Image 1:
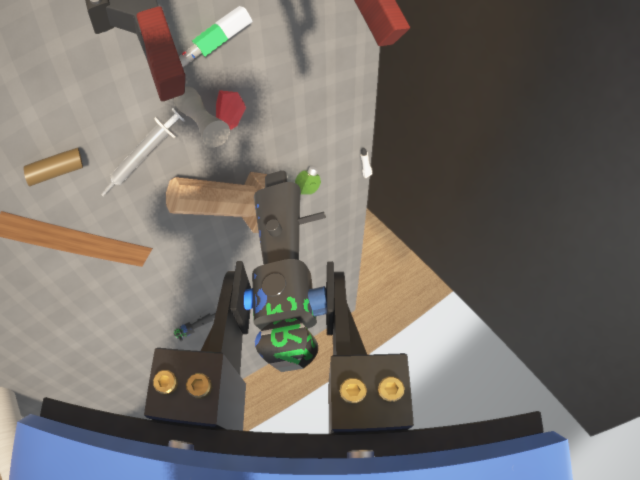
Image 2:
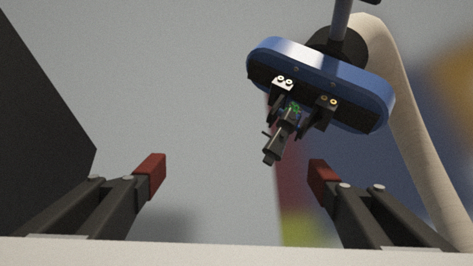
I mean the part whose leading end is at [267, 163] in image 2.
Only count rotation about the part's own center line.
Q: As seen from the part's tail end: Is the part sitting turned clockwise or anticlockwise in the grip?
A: anticlockwise
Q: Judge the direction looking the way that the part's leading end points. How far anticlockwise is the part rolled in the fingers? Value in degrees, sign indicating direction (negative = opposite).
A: +15
